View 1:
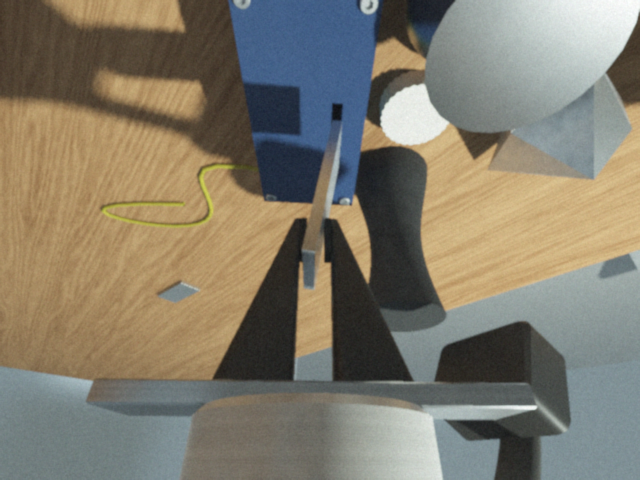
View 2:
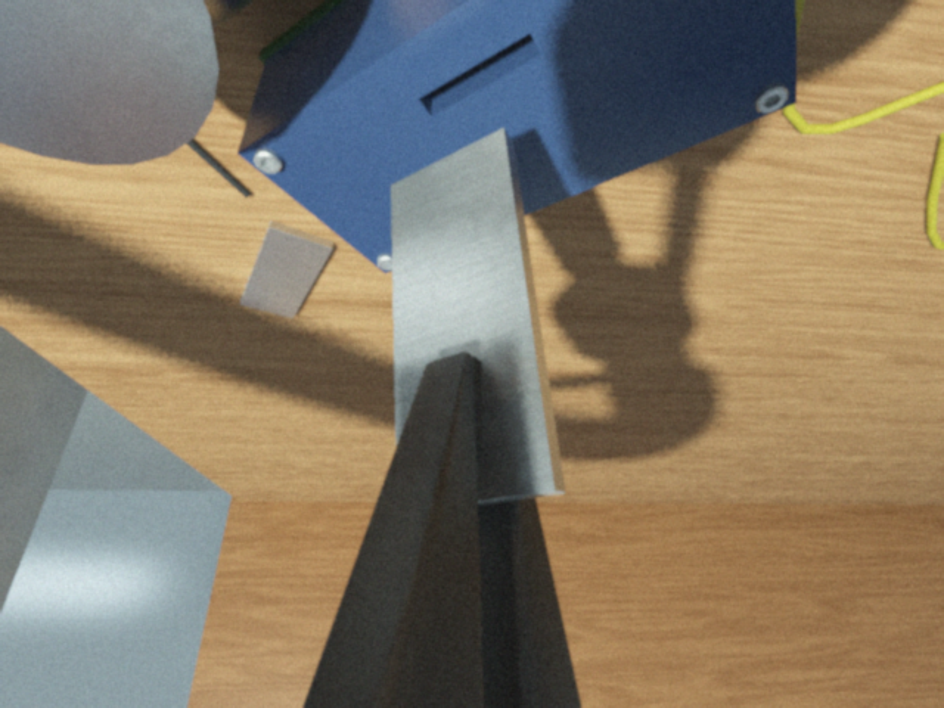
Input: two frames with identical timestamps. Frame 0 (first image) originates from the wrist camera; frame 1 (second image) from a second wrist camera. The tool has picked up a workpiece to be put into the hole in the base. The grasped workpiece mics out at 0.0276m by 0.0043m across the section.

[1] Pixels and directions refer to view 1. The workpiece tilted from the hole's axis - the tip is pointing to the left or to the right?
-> right

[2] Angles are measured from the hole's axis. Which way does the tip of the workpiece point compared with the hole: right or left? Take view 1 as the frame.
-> Right

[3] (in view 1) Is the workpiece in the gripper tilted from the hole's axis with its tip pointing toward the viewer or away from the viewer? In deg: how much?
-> 0 degrees

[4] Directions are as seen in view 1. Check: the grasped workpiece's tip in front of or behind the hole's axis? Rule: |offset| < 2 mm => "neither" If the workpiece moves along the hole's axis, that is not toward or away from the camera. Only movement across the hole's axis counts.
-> in front
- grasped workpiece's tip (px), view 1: [335, 145]
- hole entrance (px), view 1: [335, 127]
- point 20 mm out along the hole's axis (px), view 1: [335, 153]
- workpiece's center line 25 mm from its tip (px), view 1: [327, 183]
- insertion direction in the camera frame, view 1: [0.05, -0.81, 0.58]
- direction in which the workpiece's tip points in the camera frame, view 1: [0.17, -0.80, 0.57]
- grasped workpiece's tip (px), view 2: [449, 163]
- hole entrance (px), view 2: [477, 77]
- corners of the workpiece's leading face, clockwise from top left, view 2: [390, 184], [503, 126], [513, 141], [403, 195]
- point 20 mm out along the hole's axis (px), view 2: [479, 137]
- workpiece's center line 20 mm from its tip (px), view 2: [455, 243]
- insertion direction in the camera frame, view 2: [-0.02, -0.87, 0.49]
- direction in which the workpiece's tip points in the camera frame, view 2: [-0.08, -0.92, 0.39]
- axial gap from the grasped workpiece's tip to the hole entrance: 23.3 mm
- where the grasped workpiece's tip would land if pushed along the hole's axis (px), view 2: [449, 94]
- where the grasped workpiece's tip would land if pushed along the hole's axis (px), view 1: [336, 115]
